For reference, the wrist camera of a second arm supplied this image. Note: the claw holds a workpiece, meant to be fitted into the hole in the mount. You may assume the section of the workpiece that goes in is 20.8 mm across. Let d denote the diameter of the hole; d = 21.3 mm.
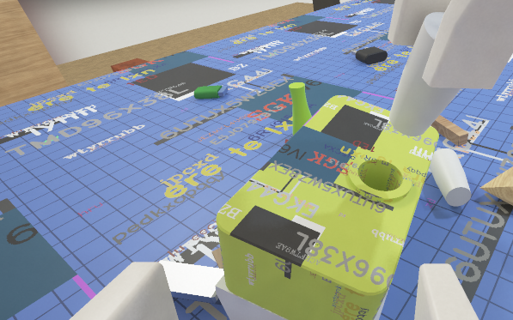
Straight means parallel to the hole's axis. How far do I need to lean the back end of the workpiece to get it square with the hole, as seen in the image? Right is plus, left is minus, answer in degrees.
-8°
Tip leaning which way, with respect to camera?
Away from the camera.
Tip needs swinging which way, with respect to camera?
Toward the camera.
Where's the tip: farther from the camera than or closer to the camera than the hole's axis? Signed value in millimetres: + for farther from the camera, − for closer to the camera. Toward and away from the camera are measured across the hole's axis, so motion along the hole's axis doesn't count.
2.6
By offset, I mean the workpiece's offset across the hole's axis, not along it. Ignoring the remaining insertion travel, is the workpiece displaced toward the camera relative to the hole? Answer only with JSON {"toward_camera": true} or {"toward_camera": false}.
{"toward_camera": false}
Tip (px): (408, 120)
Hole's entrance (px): (380, 174)
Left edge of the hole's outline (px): (358, 167)
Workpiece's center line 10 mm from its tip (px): (417, 103)
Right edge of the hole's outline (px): (402, 181)
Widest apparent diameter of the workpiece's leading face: 40 px
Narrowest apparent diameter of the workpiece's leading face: 27 px
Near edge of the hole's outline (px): (375, 189)
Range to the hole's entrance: 15.4 cm
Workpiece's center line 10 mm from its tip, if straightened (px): (415, 99)
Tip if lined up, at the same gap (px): (397, 120)
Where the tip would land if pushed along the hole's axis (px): (390, 173)
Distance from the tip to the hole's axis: 5.0 mm
